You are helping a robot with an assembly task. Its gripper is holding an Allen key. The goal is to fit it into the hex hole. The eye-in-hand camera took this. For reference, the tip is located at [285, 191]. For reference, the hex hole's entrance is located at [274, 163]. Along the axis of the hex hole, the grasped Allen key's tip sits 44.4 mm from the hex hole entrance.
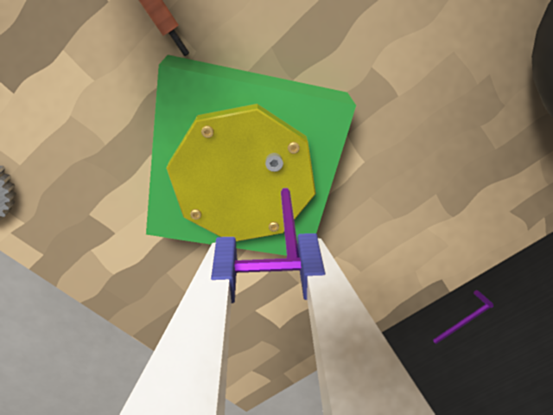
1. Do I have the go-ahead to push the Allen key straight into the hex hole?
Not yet. Tilt the Allen key's back end 3° away from the viewer, pivoting on its tip. Twist it 13° clockwise, as seen from its back end. Shift the Allen key 3.8 mm to the left and 6.9 mm away from the viewer. Then guide it straight in.

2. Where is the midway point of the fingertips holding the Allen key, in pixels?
[267, 247]

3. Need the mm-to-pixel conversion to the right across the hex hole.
1.9

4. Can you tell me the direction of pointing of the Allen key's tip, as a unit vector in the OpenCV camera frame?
[-0.03, -0.47, 0.88]

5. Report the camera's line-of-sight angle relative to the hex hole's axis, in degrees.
25

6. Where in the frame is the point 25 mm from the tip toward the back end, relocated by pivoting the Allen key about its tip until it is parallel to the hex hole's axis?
[289, 222]

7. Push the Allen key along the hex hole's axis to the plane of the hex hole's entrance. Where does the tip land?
[280, 150]
